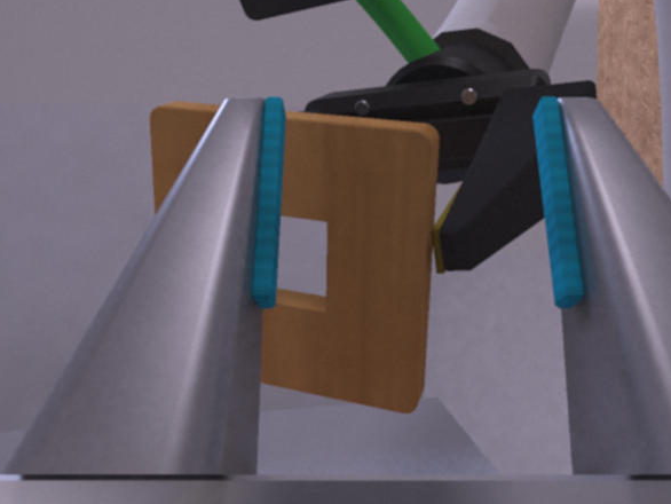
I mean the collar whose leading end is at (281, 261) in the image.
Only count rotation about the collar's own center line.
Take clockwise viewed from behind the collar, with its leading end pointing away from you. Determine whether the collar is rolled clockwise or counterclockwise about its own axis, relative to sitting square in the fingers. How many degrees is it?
11° counterclockwise

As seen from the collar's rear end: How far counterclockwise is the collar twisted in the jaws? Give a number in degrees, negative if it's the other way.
11

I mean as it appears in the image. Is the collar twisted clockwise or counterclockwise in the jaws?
clockwise
